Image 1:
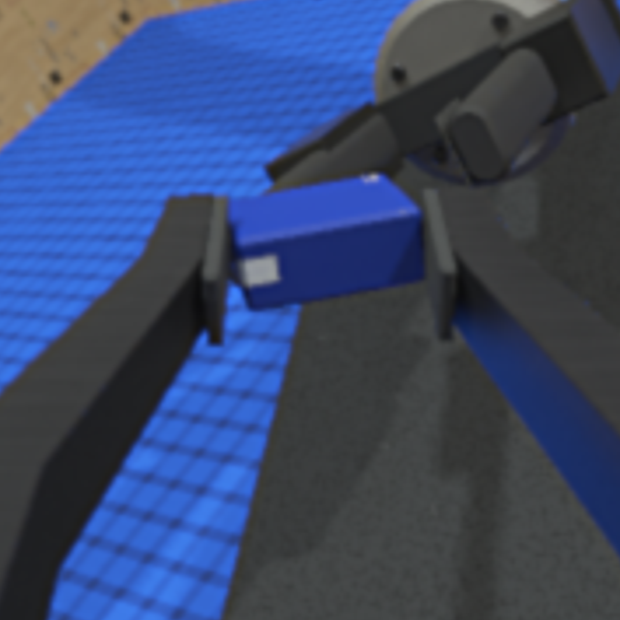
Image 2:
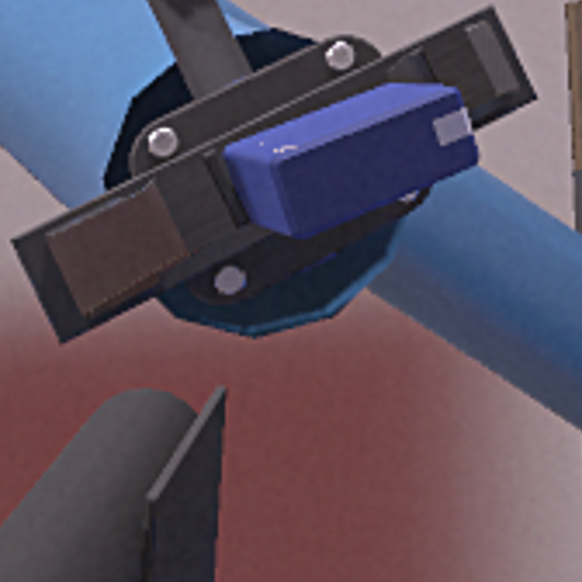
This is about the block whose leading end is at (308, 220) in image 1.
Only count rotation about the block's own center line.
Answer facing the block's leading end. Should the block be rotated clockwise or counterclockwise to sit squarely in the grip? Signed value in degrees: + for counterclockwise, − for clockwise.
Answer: 6.8
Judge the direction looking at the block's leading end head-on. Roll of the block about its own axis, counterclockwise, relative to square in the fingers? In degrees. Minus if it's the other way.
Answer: -6.8
